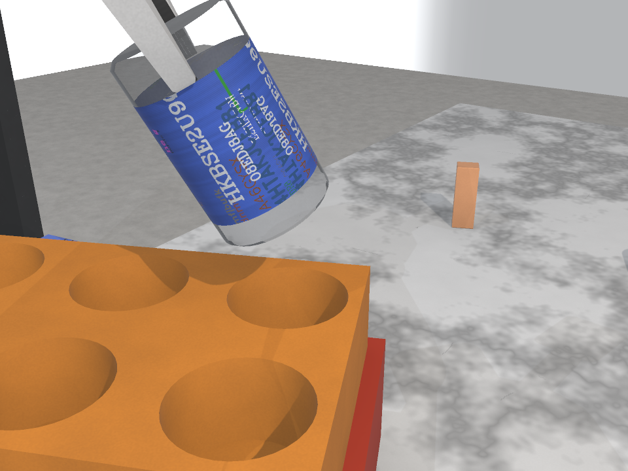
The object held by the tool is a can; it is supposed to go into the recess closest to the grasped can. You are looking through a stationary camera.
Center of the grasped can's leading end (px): [277, 210]
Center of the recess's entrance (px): [287, 295]
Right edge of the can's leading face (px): [326, 186]
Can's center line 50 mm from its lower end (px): [207, 97]
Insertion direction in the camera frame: [0.00, 0.91, 0.42]
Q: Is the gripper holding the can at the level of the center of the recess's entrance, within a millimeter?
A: No
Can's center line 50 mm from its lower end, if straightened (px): [273, 78]
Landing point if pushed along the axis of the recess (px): [280, 297]
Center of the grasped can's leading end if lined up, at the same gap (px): [285, 209]
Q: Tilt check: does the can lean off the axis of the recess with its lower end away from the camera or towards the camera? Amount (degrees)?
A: Away, 3.5°
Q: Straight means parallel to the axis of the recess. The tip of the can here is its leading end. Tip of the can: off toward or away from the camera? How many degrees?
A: Away, 3.5°
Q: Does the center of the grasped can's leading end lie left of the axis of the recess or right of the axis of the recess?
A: Left
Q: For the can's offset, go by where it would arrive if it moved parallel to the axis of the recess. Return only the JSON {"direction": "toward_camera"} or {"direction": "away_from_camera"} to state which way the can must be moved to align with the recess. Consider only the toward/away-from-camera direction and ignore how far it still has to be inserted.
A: {"direction": "away_from_camera"}
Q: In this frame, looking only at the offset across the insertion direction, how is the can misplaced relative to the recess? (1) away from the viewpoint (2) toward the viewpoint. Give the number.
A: 2
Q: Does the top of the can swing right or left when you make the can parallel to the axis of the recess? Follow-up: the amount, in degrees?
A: Right, 27.3°
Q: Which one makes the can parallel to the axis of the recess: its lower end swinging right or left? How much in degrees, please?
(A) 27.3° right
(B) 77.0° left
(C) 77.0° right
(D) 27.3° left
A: D
